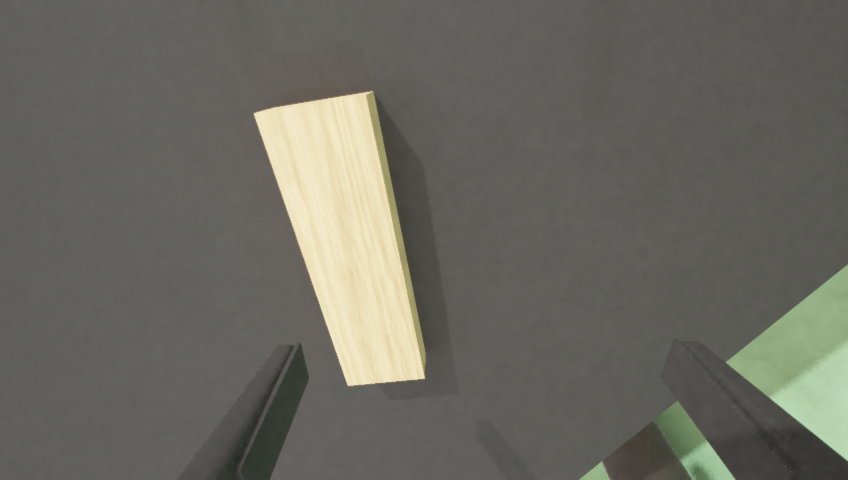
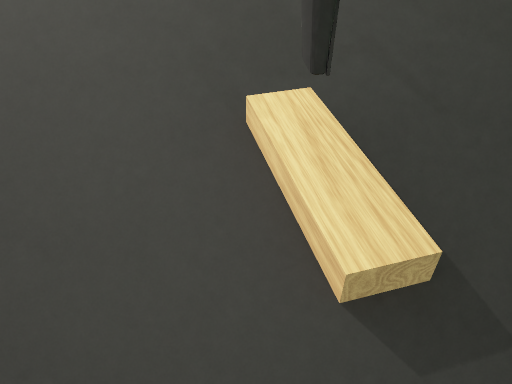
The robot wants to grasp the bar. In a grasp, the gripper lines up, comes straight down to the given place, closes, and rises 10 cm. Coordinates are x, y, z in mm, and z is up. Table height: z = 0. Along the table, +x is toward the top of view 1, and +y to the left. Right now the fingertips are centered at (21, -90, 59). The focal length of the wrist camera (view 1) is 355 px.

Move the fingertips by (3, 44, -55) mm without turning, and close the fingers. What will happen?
It's held firmly, and lifts cleanly.
